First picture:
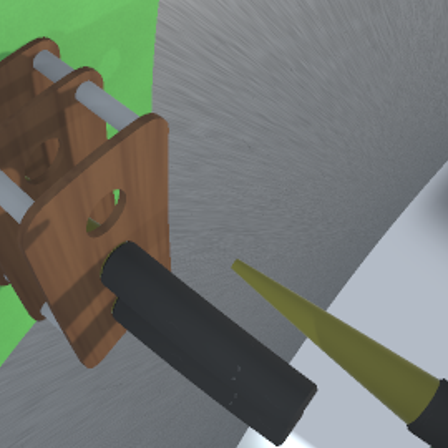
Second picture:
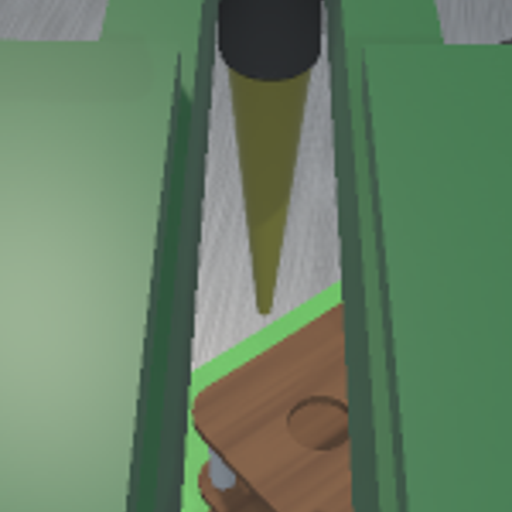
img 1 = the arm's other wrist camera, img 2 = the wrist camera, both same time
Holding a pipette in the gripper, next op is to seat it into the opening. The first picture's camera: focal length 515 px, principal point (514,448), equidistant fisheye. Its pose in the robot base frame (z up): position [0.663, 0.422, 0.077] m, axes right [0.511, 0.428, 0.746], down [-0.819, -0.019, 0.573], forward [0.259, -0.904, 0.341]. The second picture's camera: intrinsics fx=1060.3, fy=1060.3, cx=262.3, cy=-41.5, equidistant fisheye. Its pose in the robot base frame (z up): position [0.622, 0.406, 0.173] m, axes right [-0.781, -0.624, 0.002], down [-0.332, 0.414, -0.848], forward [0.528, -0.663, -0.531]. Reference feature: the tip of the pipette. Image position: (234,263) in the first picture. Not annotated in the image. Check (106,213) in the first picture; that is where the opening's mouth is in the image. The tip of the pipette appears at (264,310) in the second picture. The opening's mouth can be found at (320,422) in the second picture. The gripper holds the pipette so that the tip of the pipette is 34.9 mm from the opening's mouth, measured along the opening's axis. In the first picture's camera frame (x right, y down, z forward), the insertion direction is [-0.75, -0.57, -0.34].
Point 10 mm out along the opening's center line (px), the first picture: (135,237)
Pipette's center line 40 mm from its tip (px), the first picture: (396,382)
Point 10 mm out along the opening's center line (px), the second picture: (323,391)
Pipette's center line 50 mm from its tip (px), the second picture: (270,32)
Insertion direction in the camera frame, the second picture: [0.00, 0.85, 0.53]
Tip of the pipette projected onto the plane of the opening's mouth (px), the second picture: (263,431)
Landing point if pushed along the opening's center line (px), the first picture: (119,173)
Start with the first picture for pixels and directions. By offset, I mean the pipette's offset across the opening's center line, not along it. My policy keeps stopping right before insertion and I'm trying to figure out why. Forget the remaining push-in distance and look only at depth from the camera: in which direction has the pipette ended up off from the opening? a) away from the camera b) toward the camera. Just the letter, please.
b
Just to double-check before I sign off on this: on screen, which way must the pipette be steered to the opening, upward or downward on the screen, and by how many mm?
Downward, 8 mm
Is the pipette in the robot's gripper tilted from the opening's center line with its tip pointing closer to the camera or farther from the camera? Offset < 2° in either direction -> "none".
Closer
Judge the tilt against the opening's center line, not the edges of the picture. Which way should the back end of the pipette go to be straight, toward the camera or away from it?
Toward the camera, by 4°.
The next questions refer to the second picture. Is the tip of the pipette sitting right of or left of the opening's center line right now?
Left
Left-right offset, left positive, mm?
10 mm
